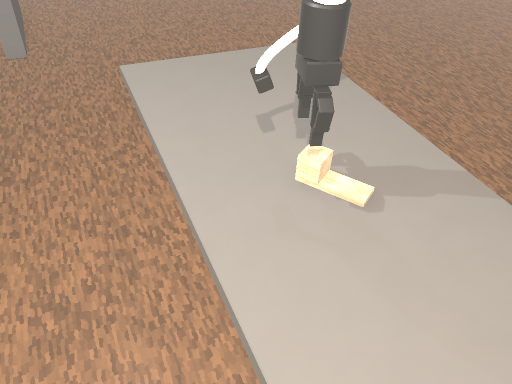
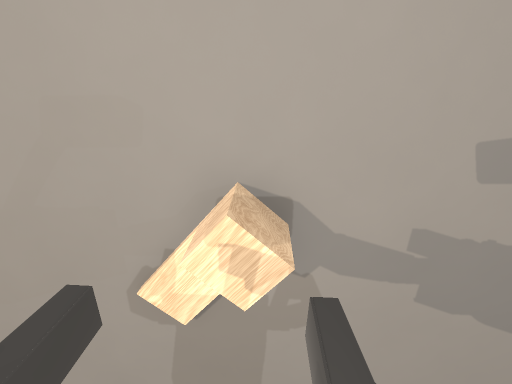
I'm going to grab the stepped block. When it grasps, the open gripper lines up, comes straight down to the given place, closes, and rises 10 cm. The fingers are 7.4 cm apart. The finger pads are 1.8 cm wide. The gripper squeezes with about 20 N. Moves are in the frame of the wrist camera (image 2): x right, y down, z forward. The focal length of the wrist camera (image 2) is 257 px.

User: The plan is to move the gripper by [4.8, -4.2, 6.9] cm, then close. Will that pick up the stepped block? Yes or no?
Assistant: No
